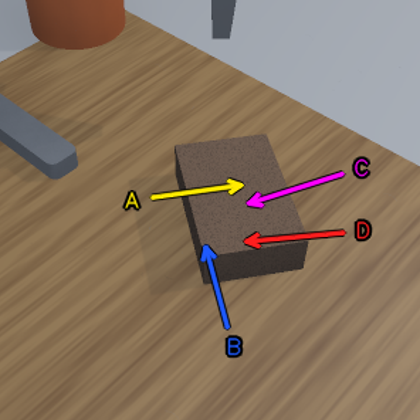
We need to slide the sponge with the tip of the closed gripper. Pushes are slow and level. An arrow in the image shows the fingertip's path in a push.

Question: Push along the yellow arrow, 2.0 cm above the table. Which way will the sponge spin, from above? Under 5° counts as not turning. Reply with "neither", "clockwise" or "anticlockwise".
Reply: clockwise
